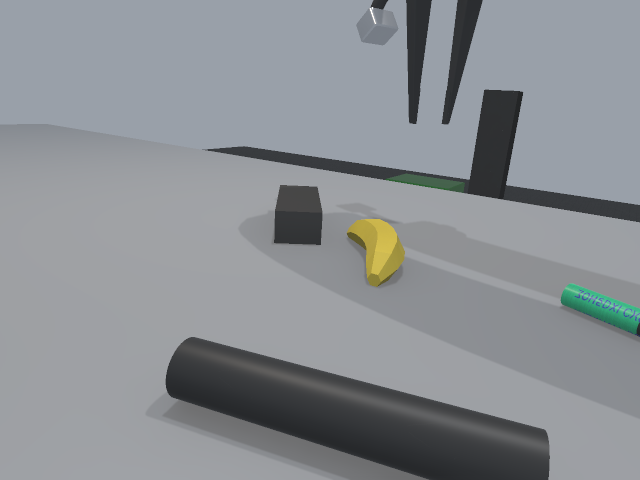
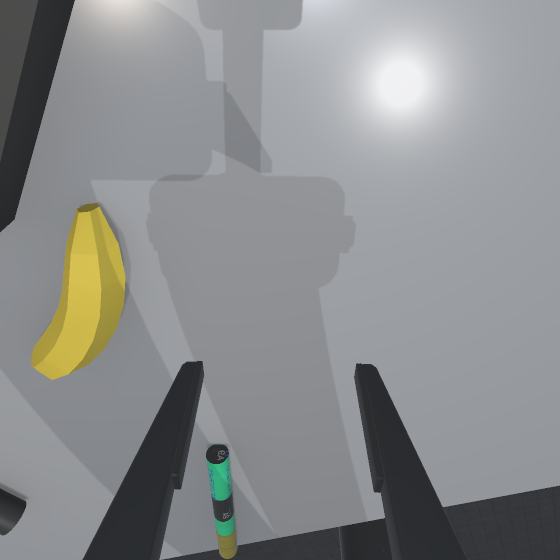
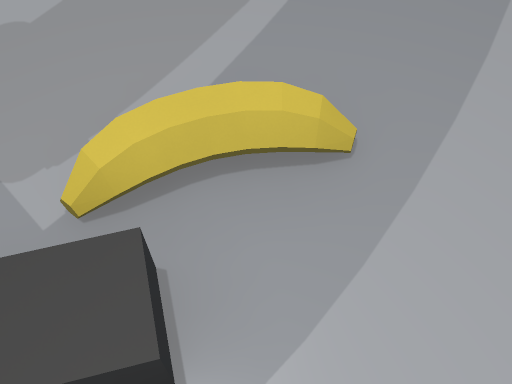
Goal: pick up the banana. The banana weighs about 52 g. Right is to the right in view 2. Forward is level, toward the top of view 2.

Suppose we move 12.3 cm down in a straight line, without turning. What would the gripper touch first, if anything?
The table
